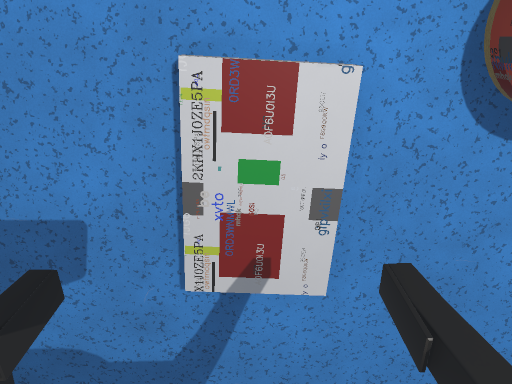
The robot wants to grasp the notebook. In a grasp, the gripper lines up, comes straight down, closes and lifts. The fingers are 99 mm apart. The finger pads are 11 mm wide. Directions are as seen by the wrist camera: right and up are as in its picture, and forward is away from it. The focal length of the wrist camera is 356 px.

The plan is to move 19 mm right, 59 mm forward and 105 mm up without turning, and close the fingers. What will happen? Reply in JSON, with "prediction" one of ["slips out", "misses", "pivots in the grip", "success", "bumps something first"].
{"prediction": "misses"}

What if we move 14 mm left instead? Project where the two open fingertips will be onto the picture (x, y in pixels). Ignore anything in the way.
(15, 283) and (334, 278)

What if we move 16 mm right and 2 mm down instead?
(113, 289) and (431, 283)

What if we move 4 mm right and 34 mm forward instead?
(118, 262) and (362, 258)
